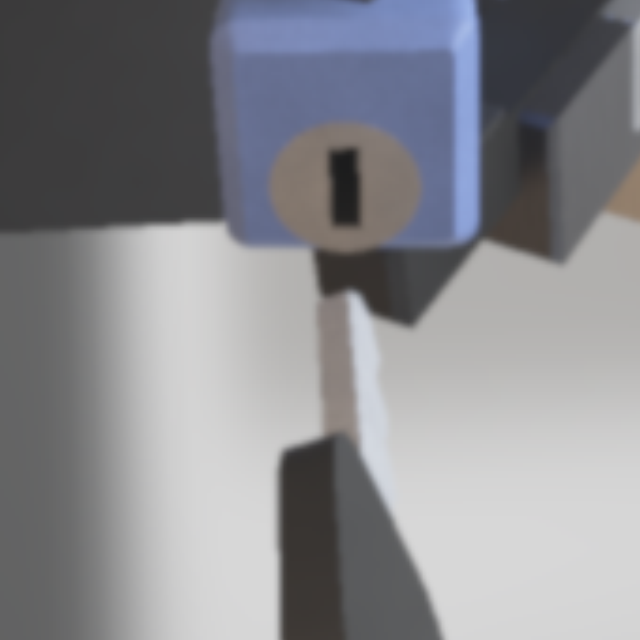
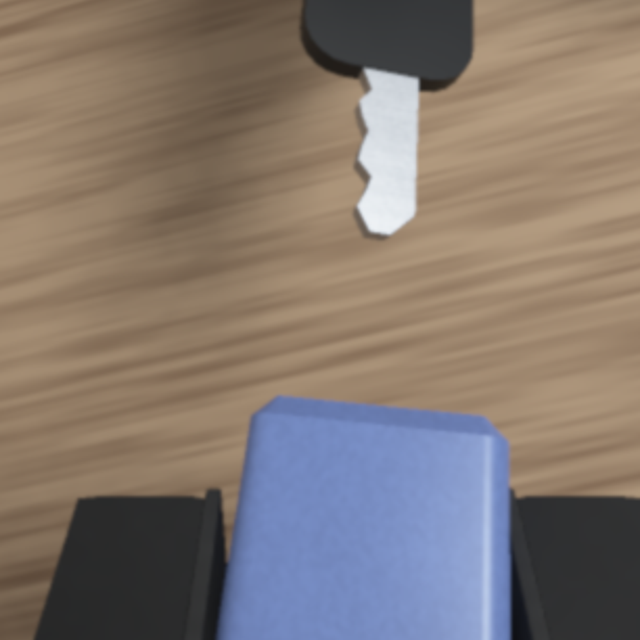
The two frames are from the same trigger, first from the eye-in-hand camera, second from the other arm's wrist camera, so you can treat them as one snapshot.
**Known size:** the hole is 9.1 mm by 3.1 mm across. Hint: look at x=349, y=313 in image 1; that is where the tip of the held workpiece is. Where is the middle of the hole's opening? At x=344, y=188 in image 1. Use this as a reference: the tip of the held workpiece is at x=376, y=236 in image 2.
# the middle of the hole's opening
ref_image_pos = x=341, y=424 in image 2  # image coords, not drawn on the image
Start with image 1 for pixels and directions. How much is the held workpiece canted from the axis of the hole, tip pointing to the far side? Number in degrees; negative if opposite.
-1
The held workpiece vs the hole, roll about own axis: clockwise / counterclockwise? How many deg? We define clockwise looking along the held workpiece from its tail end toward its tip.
18 degrees counterclockwise
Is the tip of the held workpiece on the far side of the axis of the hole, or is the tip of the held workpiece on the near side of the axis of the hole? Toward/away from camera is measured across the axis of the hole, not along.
near side
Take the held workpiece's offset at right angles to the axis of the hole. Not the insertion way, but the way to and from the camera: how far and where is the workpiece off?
2.2 mm too close to the camera
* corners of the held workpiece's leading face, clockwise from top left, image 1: x=327, y=306, x=359, y=296, x=370, y=319, x=338, y=329
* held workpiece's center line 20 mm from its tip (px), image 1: x=364, y=493
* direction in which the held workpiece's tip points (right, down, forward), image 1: [-0.04, -0.46, 0.89]
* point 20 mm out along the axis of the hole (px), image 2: x=358, y=256
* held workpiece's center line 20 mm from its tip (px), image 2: x=384, y=95
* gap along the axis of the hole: 22.5 mm
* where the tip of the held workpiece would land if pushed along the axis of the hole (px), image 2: x=360, y=424
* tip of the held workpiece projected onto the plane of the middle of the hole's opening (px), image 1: x=354, y=168
